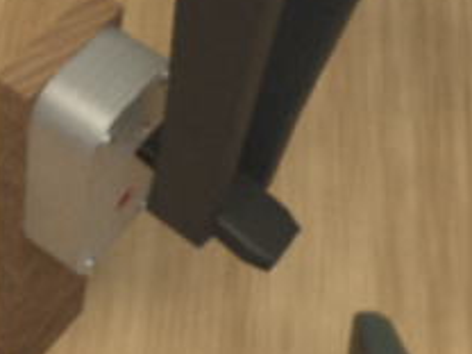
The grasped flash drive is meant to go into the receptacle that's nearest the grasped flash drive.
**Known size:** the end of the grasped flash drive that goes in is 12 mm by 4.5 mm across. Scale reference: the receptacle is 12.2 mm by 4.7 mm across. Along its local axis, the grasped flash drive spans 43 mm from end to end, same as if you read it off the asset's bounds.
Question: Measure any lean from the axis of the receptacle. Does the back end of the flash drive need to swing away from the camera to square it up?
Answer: No
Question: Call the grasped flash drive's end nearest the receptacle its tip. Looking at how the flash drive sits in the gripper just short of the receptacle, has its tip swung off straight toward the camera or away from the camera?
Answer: Its tip has swung 12° toward the camera.
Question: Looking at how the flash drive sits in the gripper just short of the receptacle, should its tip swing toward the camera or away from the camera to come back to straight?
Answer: Its tip should swing 12° away from the camera.
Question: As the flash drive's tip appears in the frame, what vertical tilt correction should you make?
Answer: Tip tilted down
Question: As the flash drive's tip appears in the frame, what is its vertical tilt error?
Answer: Tip tilted up
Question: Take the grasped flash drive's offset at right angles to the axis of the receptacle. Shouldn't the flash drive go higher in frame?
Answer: No
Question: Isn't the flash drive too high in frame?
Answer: Yes
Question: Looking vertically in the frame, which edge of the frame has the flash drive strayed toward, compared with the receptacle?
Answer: The top edge
